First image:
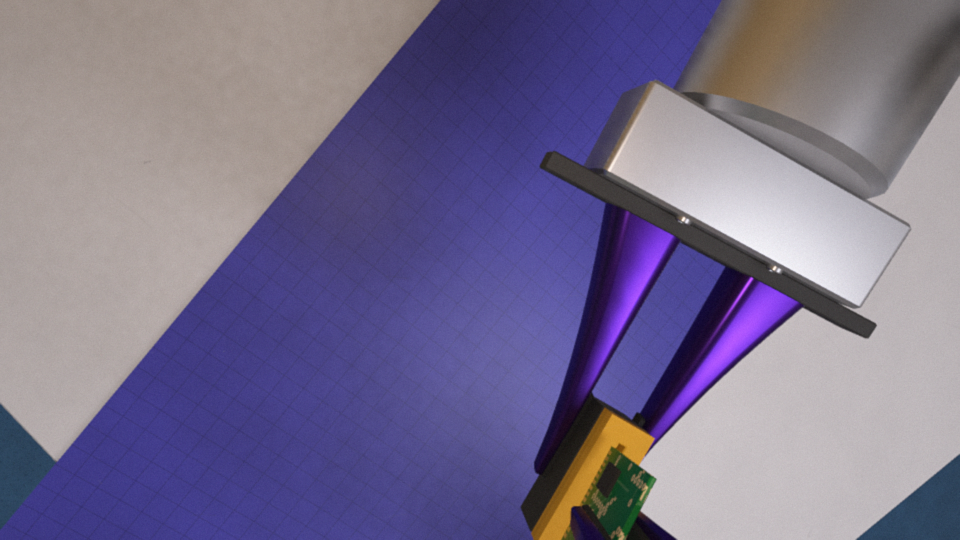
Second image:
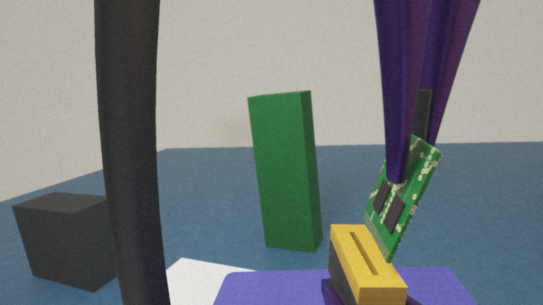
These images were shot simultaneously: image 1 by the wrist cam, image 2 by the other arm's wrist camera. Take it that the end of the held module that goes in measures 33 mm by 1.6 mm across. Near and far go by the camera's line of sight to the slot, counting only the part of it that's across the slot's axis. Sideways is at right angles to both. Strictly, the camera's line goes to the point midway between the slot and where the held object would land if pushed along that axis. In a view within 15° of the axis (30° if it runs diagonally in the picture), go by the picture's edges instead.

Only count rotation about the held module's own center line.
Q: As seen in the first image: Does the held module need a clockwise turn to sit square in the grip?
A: no
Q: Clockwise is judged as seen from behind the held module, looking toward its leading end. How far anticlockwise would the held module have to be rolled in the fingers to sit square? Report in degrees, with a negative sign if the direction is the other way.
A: 30
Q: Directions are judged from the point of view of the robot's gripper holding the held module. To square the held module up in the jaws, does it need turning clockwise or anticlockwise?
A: anticlockwise
